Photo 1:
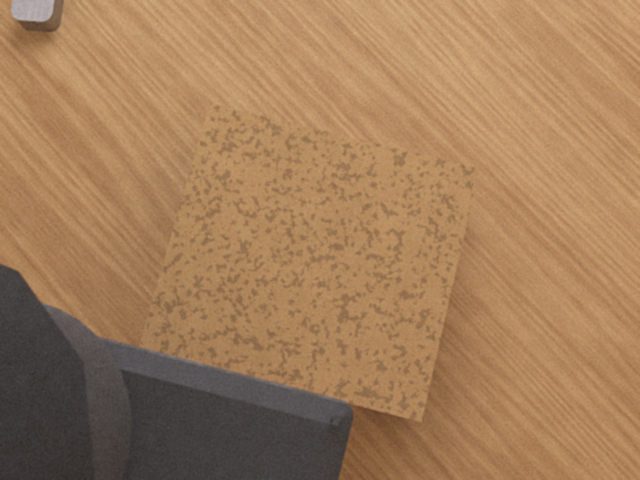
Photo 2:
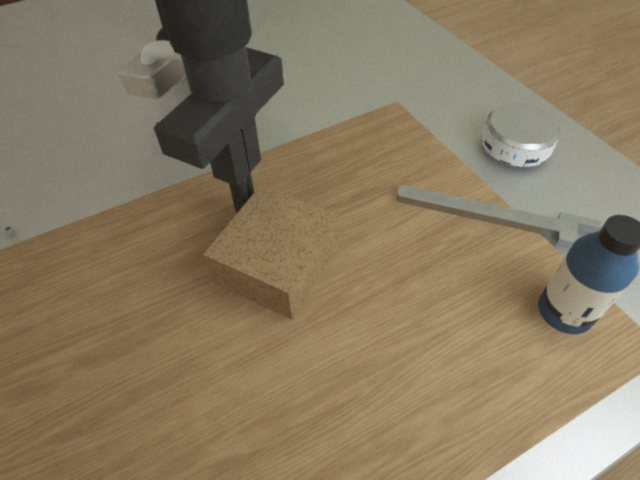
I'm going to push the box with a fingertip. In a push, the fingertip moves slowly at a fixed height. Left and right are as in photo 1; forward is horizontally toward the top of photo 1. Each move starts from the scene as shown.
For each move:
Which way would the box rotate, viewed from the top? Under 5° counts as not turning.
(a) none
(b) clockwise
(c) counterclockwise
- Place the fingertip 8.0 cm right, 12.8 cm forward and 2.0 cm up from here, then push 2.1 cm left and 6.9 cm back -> a
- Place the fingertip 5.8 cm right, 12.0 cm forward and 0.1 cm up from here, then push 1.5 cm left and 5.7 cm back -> c
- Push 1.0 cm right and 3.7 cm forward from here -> b
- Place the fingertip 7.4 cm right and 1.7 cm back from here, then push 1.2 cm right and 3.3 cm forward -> c
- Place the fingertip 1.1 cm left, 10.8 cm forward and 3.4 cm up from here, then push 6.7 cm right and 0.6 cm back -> b
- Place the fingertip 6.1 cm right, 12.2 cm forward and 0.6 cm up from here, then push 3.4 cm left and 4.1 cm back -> c
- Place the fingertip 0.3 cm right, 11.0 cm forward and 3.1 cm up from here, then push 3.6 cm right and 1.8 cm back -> b
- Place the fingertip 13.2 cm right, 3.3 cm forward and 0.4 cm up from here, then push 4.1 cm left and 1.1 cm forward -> a
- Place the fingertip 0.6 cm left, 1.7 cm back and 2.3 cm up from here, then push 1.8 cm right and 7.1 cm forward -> b
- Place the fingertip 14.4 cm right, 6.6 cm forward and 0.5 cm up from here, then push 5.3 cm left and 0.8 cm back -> a
